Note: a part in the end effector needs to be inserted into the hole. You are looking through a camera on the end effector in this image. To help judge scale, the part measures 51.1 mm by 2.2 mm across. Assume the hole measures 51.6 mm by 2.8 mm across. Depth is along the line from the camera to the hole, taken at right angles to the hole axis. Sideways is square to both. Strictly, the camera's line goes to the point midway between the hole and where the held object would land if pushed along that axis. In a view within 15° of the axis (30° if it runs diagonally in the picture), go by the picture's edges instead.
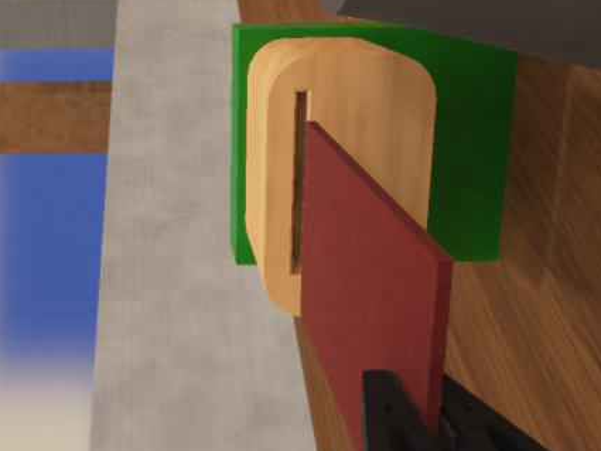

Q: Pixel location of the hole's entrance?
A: [299, 186]
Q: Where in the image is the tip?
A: [307, 219]
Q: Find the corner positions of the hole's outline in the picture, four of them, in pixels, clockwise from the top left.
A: [297, 92], [308, 91], [302, 275], [292, 275]
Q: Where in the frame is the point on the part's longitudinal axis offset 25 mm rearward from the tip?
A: [330, 258]
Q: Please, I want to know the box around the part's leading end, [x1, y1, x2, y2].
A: [300, 120, 315, 312]
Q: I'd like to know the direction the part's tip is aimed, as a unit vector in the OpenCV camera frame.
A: [0.00, -0.24, 0.97]
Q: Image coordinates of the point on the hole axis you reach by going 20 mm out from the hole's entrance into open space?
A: [315, 210]
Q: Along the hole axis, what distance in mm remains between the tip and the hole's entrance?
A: 14 mm
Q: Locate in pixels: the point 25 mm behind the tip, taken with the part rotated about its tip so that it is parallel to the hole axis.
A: [330, 258]
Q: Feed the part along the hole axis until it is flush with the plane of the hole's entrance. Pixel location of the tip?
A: [297, 201]
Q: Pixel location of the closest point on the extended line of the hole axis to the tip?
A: [310, 203]
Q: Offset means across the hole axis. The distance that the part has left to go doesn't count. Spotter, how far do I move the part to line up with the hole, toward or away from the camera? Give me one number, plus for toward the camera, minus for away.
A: +3 mm
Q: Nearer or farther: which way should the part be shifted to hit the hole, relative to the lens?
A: Nearer
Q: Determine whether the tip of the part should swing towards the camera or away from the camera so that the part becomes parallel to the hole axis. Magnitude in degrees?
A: 0°
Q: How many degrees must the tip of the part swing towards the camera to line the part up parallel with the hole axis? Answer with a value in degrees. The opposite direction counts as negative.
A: 0
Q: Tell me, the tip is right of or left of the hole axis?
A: left
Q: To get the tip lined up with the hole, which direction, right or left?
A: right
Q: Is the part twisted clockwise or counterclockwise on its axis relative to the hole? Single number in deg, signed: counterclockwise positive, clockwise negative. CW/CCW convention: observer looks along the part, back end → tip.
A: 0
